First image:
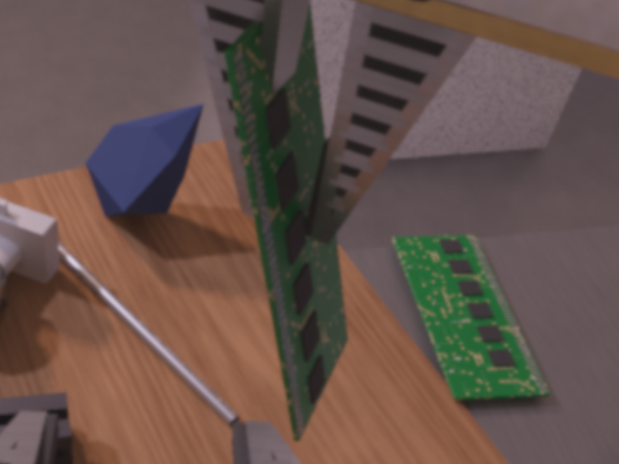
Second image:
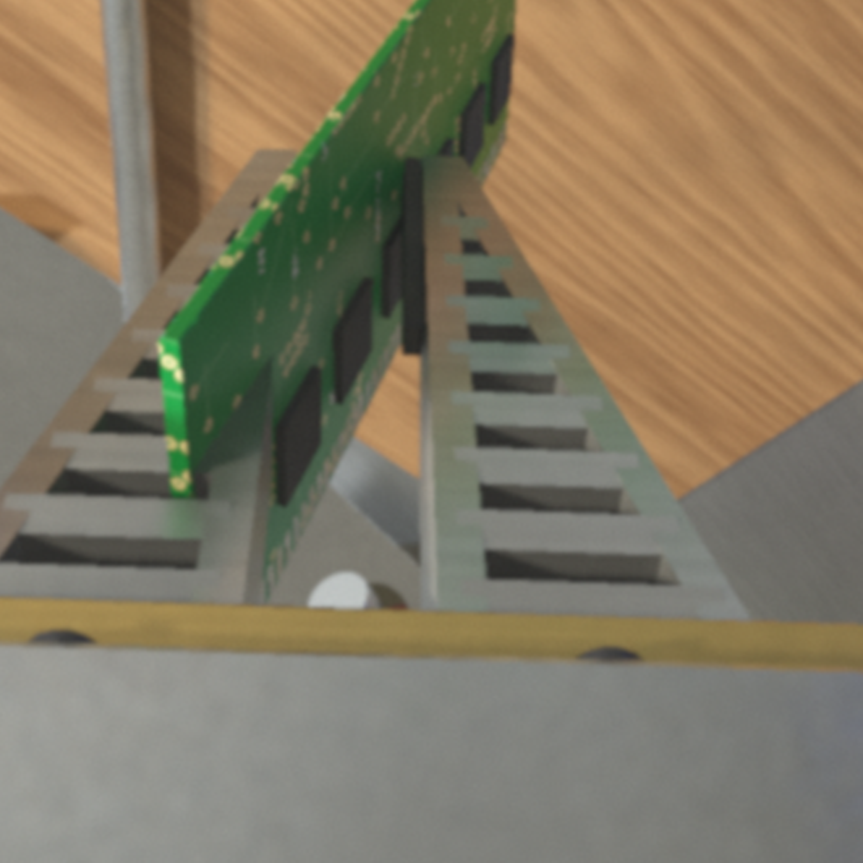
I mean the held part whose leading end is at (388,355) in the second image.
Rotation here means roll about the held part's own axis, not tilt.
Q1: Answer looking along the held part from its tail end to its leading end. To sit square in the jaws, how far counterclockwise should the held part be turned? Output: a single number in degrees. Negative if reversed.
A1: 19

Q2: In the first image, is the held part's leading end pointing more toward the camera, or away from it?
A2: toward

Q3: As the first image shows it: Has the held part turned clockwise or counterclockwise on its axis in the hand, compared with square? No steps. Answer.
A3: counterclockwise
